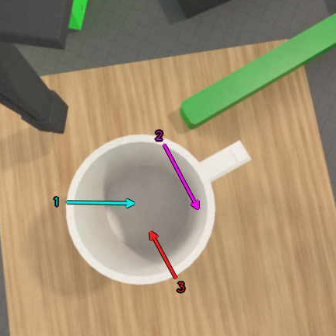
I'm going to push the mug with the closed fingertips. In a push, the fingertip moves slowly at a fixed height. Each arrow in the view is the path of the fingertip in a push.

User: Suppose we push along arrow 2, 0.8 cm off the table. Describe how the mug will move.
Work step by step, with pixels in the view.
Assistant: The push goes from [164, 145] to [197, 208].
In the view, it goes mostly down.
The center of mass is at [154, 202].
The push's line passes right of the center of mass.
Pushing down, right of the center of mass, turns it clockwise.
Answer: It slides, and turns clockwise by about 40° (seen from above).
